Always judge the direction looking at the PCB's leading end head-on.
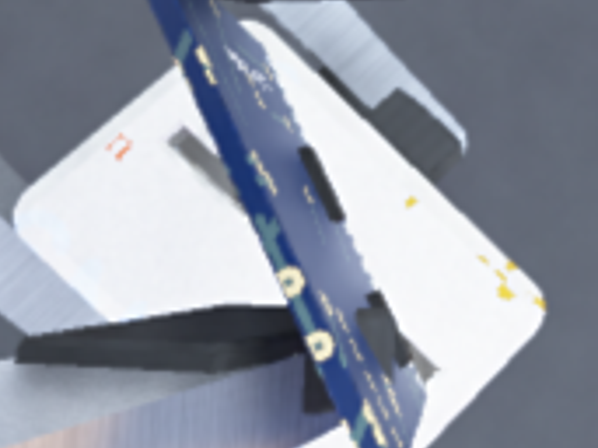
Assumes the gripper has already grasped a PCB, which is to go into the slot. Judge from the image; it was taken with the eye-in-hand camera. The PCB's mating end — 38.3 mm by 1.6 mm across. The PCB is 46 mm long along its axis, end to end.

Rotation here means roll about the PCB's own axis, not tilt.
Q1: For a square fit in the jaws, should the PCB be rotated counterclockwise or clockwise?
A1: Counterclockwise

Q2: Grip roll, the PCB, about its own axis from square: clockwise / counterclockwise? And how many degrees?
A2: 27° clockwise
